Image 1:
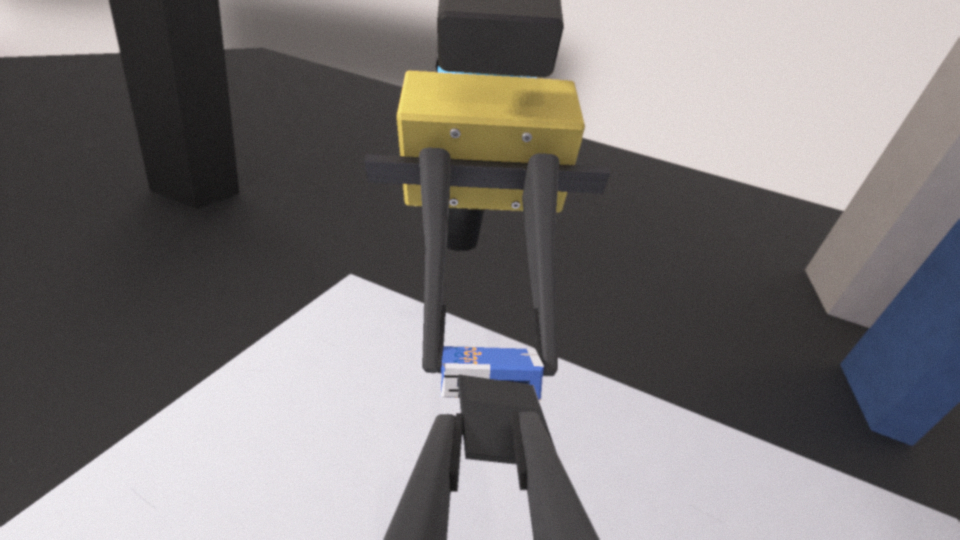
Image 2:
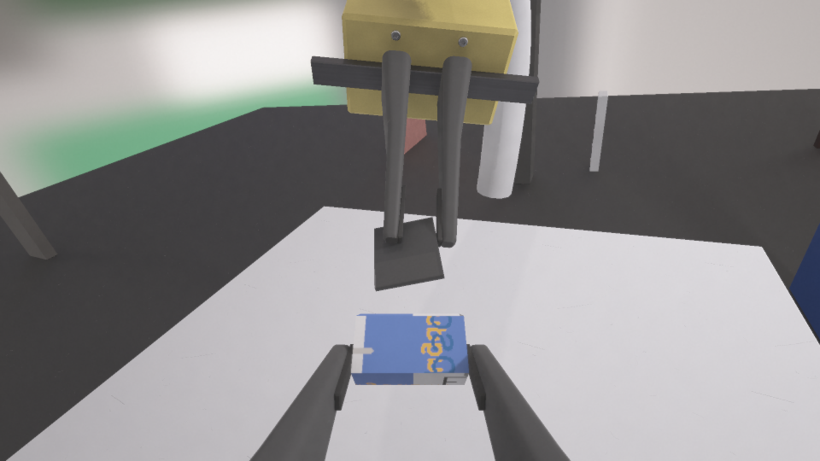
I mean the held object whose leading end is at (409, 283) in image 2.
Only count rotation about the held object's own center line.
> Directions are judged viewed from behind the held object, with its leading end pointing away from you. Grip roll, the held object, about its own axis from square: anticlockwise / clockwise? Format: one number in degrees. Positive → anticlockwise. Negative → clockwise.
-15.6
